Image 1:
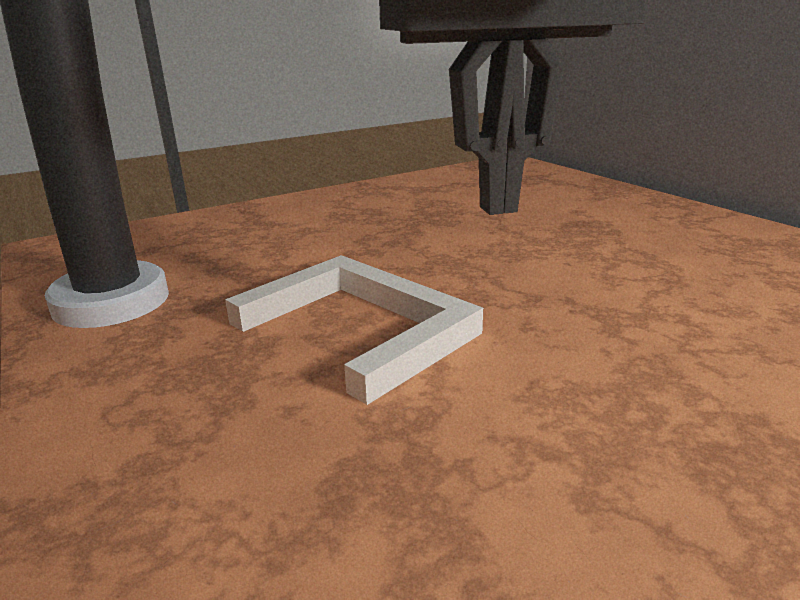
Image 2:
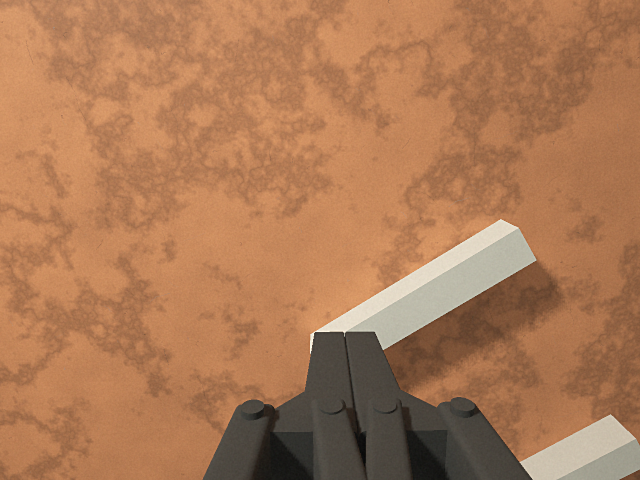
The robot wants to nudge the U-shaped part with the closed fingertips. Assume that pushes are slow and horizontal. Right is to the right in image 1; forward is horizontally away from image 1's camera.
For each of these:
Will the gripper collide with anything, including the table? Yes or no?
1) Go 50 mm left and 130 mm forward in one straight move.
No
